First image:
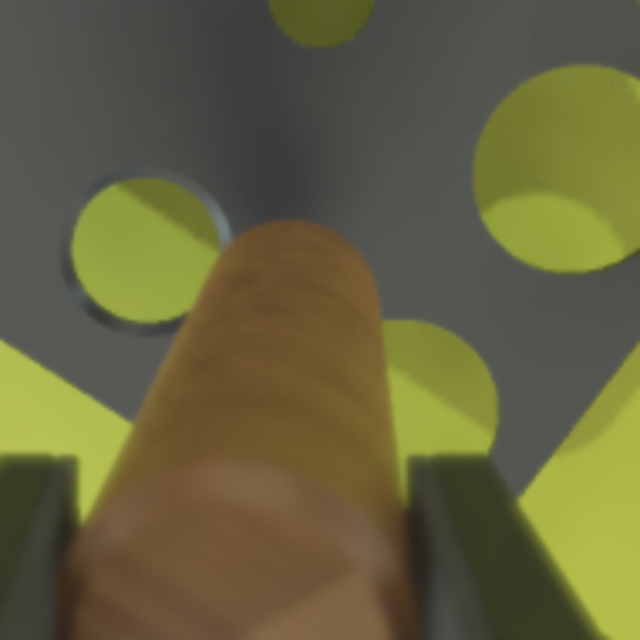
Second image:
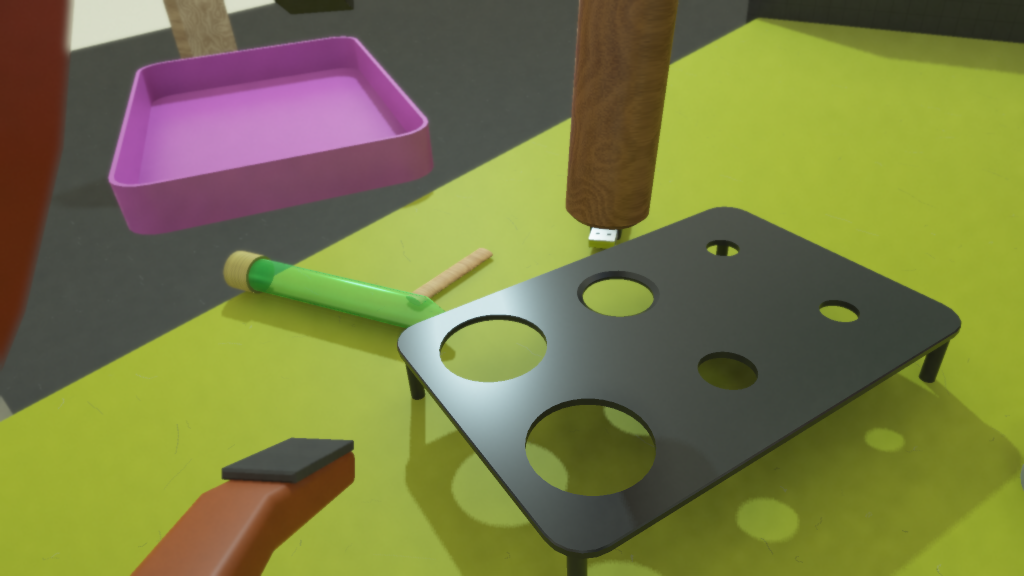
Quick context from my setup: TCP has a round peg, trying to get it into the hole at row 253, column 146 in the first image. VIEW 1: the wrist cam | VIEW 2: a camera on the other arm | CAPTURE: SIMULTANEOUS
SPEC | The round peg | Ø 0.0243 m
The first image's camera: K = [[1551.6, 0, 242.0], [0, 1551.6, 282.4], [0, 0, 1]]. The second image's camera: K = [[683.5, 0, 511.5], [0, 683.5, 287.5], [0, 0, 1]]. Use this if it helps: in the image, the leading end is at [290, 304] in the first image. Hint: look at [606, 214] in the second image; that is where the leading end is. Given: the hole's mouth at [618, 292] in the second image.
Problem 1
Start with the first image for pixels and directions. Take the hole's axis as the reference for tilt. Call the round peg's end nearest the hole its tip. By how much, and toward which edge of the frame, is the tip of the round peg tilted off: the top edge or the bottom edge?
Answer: 3° toward the bottom edge
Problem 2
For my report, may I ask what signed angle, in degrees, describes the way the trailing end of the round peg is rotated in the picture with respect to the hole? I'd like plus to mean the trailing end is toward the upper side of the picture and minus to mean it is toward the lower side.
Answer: +3°
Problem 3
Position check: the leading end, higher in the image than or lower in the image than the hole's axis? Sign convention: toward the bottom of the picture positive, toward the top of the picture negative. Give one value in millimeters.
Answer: -2.1
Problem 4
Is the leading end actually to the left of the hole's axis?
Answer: No
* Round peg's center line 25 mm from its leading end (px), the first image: [284, 342]
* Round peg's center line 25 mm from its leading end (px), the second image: [614, 131]
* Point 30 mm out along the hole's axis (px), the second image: [620, 217]
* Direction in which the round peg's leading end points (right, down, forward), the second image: [-0.02, 0.85, 0.53]
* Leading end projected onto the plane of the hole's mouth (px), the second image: [603, 330]
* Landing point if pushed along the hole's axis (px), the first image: [283, 241]
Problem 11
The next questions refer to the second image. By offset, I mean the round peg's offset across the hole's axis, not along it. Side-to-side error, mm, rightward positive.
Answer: -4.4 mm
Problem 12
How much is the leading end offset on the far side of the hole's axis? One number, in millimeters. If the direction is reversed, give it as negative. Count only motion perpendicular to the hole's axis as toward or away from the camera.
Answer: -22.4
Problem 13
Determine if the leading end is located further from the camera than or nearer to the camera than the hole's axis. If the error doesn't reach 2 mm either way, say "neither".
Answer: Nearer
